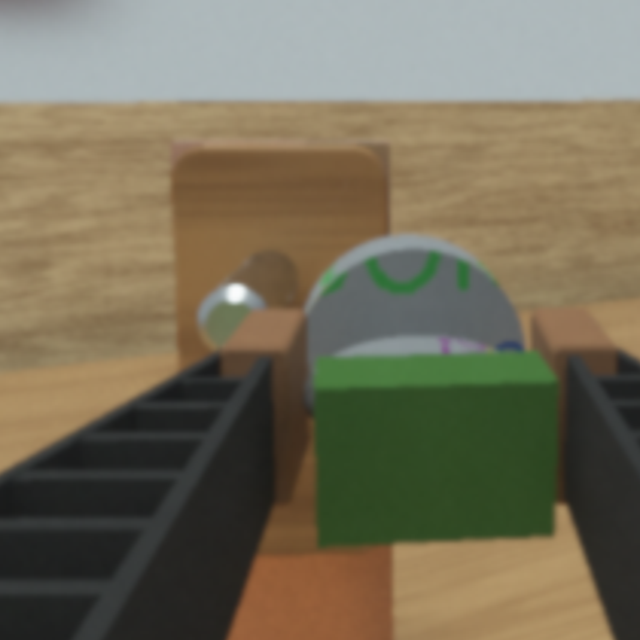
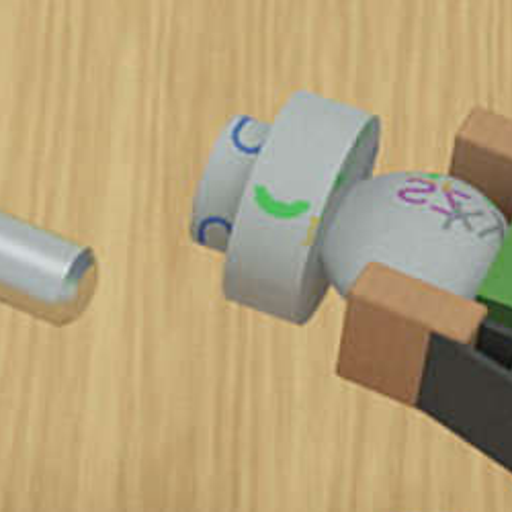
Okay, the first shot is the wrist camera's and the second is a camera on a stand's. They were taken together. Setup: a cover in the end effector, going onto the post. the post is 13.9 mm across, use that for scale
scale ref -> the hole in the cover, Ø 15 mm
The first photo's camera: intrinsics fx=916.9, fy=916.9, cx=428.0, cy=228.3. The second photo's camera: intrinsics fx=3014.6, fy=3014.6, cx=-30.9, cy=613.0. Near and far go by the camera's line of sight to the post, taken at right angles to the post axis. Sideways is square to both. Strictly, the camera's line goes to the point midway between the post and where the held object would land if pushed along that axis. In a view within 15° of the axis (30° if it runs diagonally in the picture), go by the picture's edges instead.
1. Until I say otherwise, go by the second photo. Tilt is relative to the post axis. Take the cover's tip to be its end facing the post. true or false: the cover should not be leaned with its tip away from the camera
false
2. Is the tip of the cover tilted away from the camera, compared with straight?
No
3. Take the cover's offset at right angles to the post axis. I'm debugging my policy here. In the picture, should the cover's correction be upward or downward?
Downward
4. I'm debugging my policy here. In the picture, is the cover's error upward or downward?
Upward
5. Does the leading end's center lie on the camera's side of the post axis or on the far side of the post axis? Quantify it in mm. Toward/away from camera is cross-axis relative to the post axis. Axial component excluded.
Far side, 20.5 mm
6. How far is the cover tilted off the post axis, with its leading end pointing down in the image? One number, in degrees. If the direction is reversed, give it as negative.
+3
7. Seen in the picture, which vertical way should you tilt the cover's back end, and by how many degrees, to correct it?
Down, 3°
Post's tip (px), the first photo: [231, 325]
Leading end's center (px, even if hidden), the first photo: [403, 325]
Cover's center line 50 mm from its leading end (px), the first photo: [428, 428]
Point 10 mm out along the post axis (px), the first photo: [220, 339]
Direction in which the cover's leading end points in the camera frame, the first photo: [-0.09, -0.16, 0.98]
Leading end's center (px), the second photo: [215, 177]
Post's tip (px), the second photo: [85, 292]
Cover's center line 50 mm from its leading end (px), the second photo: [501, 278]
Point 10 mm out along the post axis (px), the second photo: [139, 315]
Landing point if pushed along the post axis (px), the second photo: [178, 162]
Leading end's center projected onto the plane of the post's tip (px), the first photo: [404, 316]
